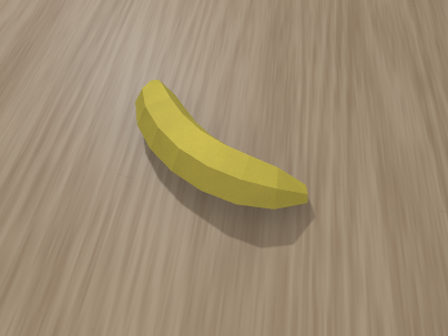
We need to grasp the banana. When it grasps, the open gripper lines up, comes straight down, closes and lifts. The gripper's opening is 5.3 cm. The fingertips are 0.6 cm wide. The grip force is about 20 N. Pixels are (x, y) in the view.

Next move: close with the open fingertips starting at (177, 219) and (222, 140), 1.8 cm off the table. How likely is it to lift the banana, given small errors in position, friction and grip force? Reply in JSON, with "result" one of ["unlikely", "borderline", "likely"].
{"result": "borderline"}
